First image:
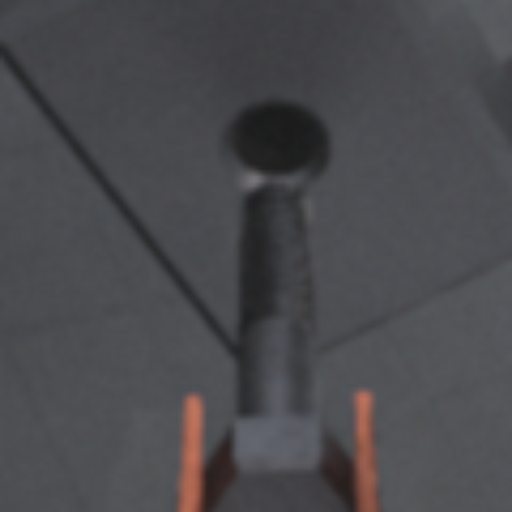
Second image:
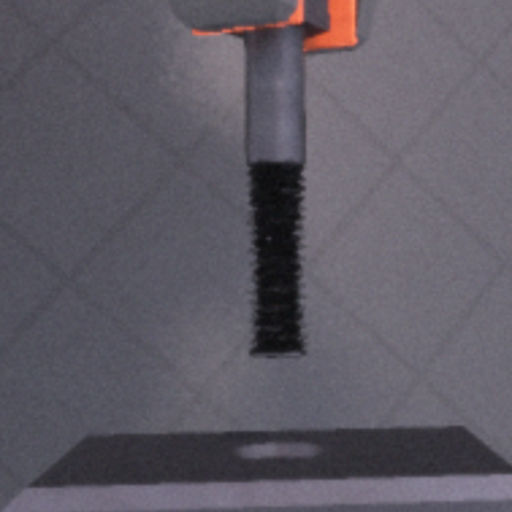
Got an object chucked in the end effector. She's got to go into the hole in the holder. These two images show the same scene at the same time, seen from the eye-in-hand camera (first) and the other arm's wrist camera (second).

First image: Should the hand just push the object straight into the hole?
Yes. It's lined up and straight, so guide it straight in.
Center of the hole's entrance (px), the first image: (275, 148)
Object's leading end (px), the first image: (276, 207)
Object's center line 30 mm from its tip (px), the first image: (278, 455)
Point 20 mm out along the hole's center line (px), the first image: (277, 284)
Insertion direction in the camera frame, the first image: [-0.07, -0.44, 0.89]
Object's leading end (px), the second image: (278, 355)
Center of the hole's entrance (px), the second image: (279, 450)
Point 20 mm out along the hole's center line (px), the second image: (277, 246)
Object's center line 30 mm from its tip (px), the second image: (274, 48)
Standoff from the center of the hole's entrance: 9.3 mm
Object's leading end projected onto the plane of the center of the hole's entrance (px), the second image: (279, 450)
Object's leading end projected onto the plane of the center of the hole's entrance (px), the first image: (275, 148)
